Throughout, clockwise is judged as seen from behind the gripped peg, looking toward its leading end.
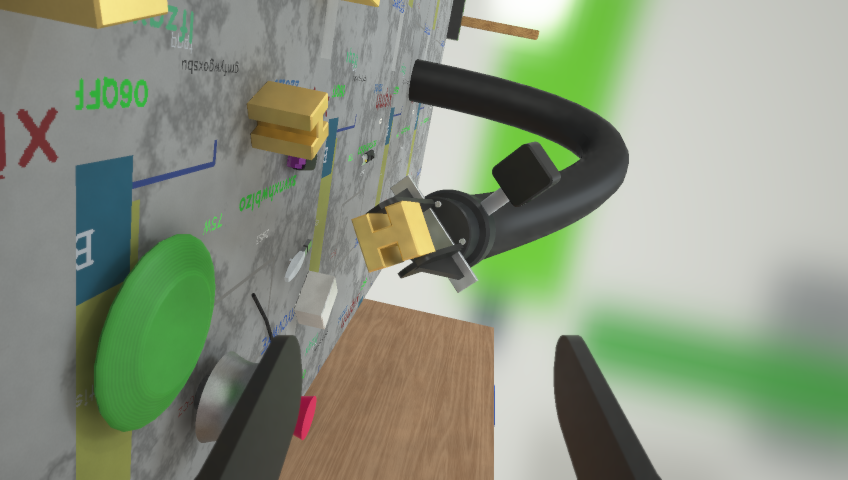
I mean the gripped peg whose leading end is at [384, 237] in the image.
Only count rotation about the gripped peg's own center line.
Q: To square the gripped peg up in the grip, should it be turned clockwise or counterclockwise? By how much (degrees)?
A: 15° clockwise

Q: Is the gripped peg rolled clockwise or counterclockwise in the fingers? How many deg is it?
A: 15° counterclockwise
